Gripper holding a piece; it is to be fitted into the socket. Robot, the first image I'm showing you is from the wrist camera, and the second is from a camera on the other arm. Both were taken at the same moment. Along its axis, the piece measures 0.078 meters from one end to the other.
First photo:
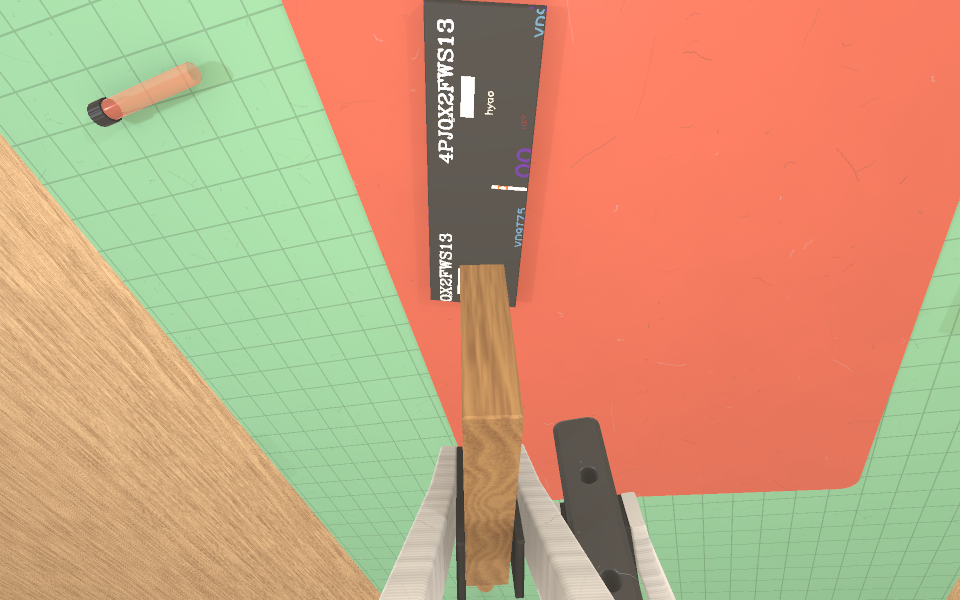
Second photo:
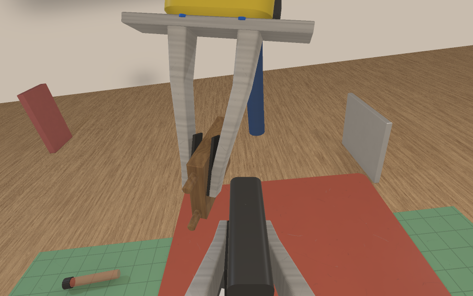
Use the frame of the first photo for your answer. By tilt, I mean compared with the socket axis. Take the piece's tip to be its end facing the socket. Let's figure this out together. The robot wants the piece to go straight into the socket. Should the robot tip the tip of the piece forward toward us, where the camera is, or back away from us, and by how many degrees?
Forward toward us, 3.0 degrees.
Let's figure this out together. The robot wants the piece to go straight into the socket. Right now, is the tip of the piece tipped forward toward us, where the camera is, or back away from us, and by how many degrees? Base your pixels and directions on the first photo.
Back away from us, 3.0 degrees.
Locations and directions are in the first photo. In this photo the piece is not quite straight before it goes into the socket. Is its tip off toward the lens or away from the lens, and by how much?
Away from the lens, 3.0°
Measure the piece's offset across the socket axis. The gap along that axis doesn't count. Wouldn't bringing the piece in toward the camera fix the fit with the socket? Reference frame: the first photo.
Yes
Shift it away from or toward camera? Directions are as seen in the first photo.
Toward
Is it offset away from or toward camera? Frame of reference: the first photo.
Away
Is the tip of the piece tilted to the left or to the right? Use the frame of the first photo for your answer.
The tip is tilted to the left.
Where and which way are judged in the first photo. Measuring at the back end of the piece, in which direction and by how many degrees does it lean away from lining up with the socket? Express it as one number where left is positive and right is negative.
-12.7°
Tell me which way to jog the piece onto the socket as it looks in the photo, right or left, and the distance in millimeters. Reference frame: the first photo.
Right, 32.3 millimeters
